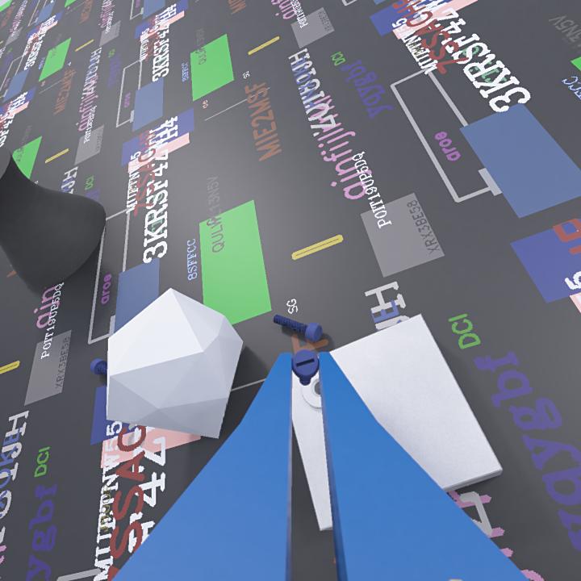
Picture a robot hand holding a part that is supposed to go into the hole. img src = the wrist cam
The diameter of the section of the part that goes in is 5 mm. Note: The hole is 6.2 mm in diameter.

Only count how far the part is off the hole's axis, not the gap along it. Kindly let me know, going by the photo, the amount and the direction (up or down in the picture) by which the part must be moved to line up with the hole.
Up, 2.2 mm
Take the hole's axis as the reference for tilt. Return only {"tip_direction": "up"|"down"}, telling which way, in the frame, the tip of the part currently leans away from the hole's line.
{"tip_direction": "up"}
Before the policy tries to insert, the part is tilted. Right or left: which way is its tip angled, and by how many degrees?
Left, 20 degrees
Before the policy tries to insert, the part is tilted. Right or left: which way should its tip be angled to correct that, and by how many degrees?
Right, 20 degrees
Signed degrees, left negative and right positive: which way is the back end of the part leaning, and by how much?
+20°
